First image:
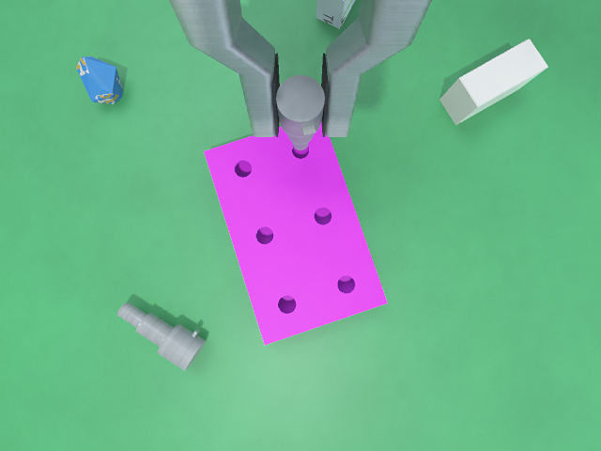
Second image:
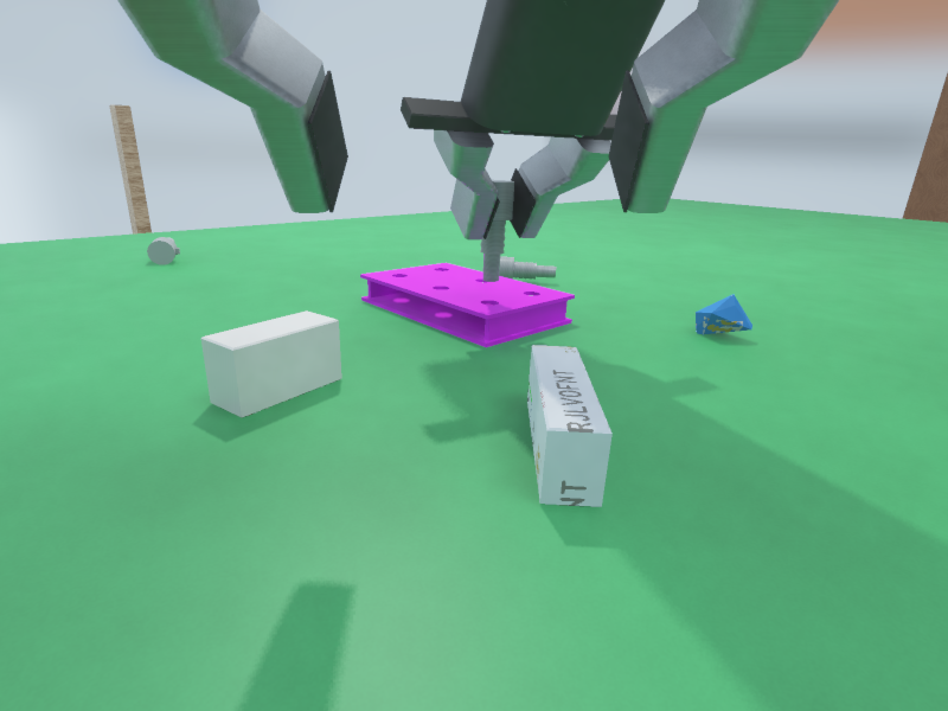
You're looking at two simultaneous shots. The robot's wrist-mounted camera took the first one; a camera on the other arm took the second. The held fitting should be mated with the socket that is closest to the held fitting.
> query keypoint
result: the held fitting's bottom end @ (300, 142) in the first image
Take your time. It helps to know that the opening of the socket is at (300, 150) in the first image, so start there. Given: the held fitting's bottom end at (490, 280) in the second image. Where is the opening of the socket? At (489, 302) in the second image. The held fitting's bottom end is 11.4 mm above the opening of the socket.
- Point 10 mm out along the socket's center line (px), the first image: (300, 143)
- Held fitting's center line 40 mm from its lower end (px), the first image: (300, 107)
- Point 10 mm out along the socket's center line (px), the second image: (490, 283)
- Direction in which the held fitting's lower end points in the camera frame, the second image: [-0.04, 0.93, 0.36]
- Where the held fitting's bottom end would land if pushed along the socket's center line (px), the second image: (489, 302)
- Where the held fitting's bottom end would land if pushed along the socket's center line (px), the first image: (300, 150)

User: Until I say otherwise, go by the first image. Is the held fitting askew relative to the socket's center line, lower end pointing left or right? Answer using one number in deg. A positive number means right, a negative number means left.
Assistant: 0

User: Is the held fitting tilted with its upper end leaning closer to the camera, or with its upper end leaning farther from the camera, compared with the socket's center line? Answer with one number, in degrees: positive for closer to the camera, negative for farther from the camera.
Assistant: 0
